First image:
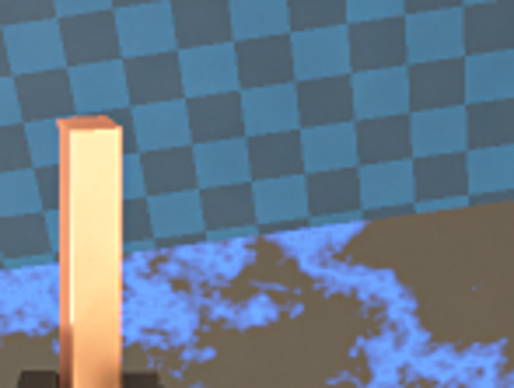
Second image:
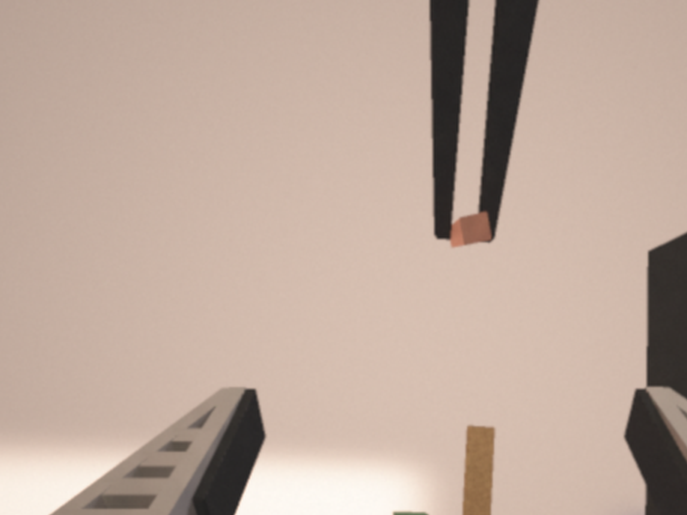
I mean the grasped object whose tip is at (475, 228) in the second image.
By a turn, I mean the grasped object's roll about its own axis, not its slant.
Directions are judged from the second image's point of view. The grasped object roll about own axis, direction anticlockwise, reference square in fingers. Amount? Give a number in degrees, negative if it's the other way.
+16

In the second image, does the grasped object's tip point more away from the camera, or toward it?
toward

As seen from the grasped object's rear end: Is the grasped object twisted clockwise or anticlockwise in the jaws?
clockwise
